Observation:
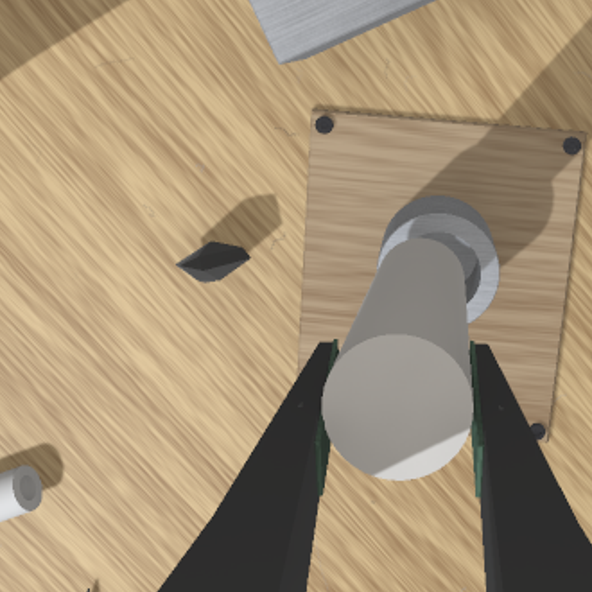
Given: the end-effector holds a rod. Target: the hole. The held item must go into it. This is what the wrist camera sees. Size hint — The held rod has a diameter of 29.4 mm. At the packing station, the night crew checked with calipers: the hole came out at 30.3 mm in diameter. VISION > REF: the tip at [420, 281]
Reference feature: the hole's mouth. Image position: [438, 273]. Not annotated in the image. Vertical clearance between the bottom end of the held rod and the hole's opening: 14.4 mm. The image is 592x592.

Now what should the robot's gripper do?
Swing the rod's back end 5° to the far side, pivoting on its tip. Shift the rod 5.9 mm right and 1.6 mm to the far side. Then push it straight in.
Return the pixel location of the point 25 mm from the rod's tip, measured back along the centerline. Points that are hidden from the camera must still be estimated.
[417, 298]
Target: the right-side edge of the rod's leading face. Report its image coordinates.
[464, 282]
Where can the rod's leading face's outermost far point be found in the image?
[420, 324]
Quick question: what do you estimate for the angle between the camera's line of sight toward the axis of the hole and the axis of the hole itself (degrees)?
17
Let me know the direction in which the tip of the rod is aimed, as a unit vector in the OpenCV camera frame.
[0.04, -0.12, 0.99]
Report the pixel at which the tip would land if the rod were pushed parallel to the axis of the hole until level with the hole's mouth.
[421, 269]
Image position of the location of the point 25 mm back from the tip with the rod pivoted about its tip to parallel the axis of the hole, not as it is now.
[419, 305]
